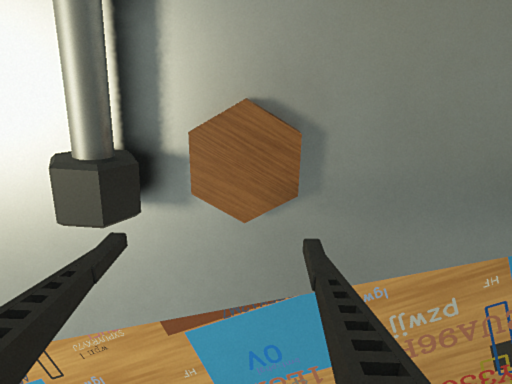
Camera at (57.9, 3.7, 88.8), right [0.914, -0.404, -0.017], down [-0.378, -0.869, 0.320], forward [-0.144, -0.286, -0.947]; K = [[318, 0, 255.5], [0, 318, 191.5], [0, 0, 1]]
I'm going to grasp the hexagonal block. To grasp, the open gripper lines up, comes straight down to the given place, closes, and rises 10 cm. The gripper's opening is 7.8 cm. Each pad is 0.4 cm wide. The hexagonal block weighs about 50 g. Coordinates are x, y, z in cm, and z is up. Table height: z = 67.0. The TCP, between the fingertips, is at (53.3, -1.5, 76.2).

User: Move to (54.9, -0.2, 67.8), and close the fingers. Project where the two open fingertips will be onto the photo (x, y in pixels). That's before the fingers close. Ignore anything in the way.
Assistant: (186, 157) and (301, 161)

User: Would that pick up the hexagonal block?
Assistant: Yes.

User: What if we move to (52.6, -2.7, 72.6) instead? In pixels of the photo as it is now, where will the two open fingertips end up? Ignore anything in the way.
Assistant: (153, 231) and (290, 236)

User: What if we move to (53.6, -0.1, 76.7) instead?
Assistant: (109, 214) and (296, 220)

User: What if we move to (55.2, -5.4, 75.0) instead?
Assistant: (207, 278) and (362, 283)

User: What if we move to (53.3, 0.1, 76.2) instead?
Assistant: (107, 207) and (288, 213)

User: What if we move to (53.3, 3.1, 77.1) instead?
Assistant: (52, 148) and (260, 154)

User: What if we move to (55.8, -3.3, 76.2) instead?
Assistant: (194, 253) and (367, 258)

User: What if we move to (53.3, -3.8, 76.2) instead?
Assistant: (152, 279) and (320, 284)
